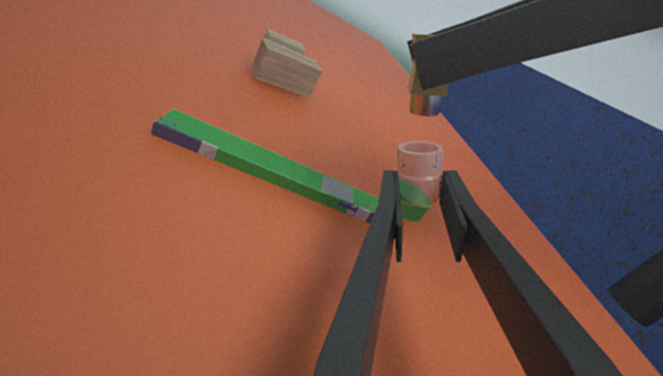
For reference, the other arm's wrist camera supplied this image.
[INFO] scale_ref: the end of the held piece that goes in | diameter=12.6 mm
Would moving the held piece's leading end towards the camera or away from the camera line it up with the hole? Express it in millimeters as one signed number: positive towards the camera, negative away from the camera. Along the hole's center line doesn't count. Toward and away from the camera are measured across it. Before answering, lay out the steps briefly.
Tip at [424, 113], hole at [420, 147]
Gap along the axis ≈ 14.2 mm
Pushed straight in, it lands at [422, 145]
Its miss has a component of 1.6 px away from the camera
Scale that way ≈ 0.7 px/mm
Offset = 1.6 / 0.7 = 2.3 mm
Final answer: 2.3

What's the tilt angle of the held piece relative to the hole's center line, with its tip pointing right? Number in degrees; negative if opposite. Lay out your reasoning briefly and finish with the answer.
Tip at [424, 113]
20 mm back along its center line: [429, 62]
If it were straight, that would be at [426, 61]
The difference has a component of 2.9 px right
At about 2.59 px/mm, that's 2.9 / 2.59 = 1.1 mm
Its rear end leans asin(1.1 / 20) = 3° that way, so its tip points left
Final answer: -3

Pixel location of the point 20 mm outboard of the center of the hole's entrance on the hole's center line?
[422, 99]

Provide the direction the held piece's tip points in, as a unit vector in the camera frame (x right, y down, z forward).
[-0.05, 0.91, 0.41]
